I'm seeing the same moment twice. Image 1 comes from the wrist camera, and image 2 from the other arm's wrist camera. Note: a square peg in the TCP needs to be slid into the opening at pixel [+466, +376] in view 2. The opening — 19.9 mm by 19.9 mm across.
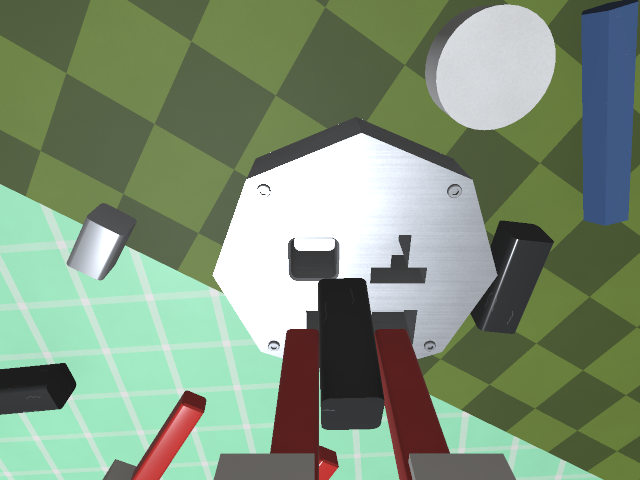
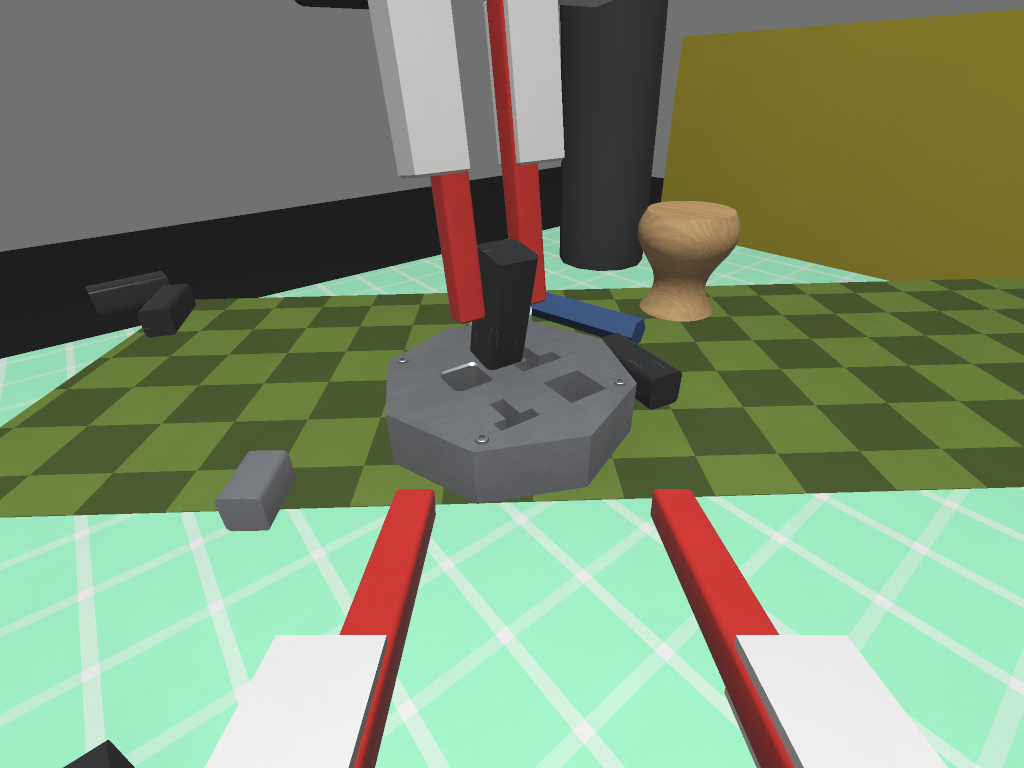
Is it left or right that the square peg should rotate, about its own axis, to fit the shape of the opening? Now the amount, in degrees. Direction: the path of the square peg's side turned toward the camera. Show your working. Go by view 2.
Across its tip, its midline runs from (478, 359) to (513, 348)
Matched to the opening, that would run from (478, 359) to (513, 348)
So it's rolled about 0°
Final answer: 0°

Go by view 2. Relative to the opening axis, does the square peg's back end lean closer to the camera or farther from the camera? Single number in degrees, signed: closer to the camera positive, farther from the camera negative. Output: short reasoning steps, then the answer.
If it were straight, the square peg would be seen about 62° from end-on
It's seen about 53° from end-on
Its back end leans 62 - 53 = 9° closer to the camera, so its tip points farther from the camera
Final answer: 9

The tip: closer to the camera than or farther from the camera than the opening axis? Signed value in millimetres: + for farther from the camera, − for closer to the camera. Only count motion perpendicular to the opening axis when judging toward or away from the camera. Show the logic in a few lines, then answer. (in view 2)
View 2: tip at (496, 354), opening at (466, 376)
View 1: tip at (341, 295), opening at (313, 259)
Let g be the gap along the axis, d the offset away from view 2's camera, and s the offset to the right in view 2
s ≈ 14.8 mm
In view 2 it looks 9.3 mm out along the axis: 0.86 g + 0.51 d - 0.02 s = 9.3
In view 1 it looks 14.3 mm out along the axis: 0.51 g - 0.76 d + 0.39 s = 14.3
Solving: g = 12.7 mm, d = -2.7 mm
Final answer: -2.7

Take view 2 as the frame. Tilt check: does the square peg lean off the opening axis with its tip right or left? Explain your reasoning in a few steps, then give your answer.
Tip at (496, 354)
50 mm back along its center line: (507, 255)
If it were straight, that would be at (491, 248)
The difference has a component of 14.3 px right
At about 2.43 px/mm, that's 14.3 / 2.43 = 5.9 mm
Its back end leans asin(5.9 / 50) = 7° that way, so its tip points left
Final answer: Left

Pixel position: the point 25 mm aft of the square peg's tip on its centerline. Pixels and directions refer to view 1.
(346, 345)

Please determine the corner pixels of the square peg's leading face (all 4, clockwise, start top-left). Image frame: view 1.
(317, 278), (367, 277), (363, 310), (317, 311)

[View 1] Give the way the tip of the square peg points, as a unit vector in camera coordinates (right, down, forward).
[-0.03, -0.63, 0.77]

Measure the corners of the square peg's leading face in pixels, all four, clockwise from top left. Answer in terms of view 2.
(467, 347), (502, 338), (525, 360), (489, 371)

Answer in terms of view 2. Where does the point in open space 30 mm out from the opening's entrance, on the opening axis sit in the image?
(461, 319)

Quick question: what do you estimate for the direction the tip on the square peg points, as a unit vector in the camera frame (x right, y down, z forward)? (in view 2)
[-0.11, 0.76, 0.64]

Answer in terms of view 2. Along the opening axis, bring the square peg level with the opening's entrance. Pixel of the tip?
(497, 377)

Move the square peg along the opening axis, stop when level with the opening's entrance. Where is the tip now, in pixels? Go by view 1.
(340, 278)
